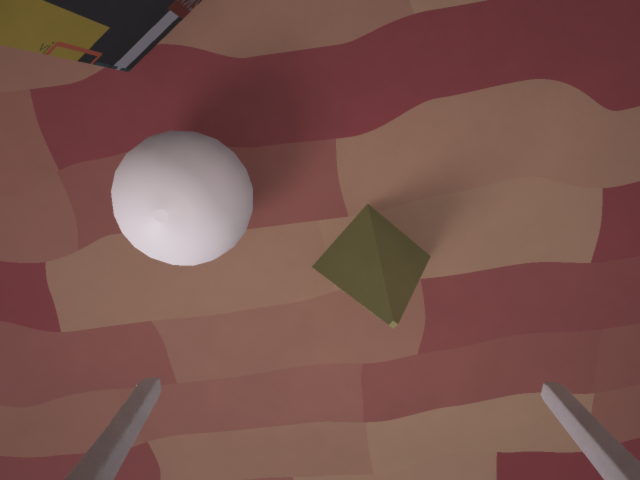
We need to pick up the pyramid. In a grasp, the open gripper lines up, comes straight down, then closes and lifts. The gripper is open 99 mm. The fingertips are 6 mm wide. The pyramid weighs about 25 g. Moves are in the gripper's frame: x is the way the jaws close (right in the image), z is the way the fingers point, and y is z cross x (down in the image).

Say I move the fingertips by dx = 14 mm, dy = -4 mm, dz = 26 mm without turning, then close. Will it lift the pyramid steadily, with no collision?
No.
